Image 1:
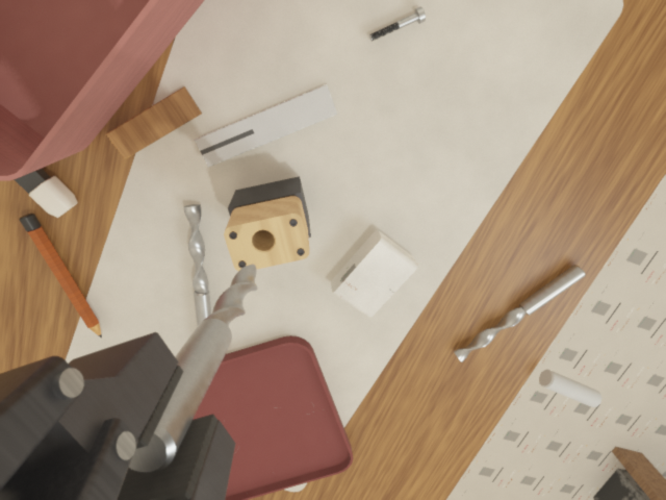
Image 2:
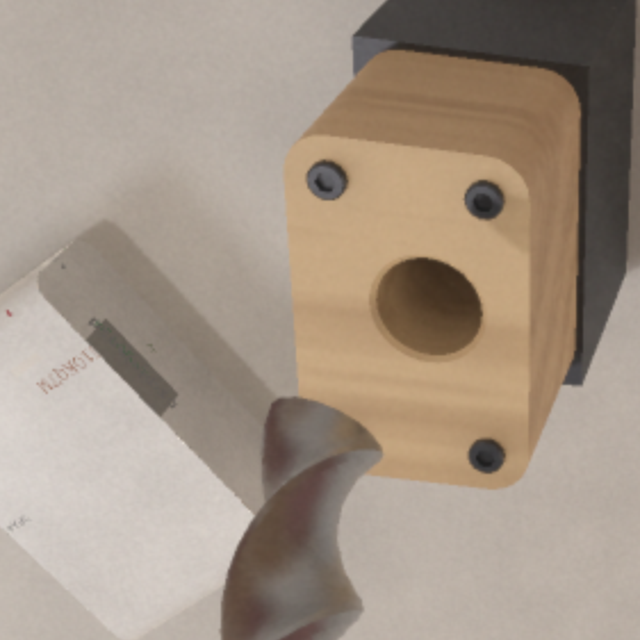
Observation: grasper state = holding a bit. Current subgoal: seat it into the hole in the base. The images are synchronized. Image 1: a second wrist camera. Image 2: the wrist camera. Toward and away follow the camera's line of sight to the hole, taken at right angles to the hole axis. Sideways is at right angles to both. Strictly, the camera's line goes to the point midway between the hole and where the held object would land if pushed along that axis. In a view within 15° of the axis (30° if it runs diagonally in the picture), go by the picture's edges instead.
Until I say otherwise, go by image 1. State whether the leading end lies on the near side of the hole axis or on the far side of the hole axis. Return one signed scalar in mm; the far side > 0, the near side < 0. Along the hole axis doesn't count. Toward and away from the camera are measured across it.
2
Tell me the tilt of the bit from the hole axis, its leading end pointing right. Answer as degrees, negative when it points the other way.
6
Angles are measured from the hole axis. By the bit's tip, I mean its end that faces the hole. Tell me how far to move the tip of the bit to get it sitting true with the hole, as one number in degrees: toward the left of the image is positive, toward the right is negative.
6°
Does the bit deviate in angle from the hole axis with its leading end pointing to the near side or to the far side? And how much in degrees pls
10° to the far side
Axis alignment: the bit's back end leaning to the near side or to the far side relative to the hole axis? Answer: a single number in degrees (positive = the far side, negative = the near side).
-10
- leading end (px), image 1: [250, 275]
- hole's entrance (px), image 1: [263, 241]
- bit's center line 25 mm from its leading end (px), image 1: [240, 291]
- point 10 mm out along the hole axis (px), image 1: [262, 247]
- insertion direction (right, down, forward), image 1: [-0.09, -0.40, 0.91]
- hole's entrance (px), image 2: [428, 309]
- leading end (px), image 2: [326, 430]
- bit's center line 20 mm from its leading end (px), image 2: [309, 521]
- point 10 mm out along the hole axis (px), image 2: [408, 342]
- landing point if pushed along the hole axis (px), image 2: [421, 278]
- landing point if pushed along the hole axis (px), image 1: [256, 243]
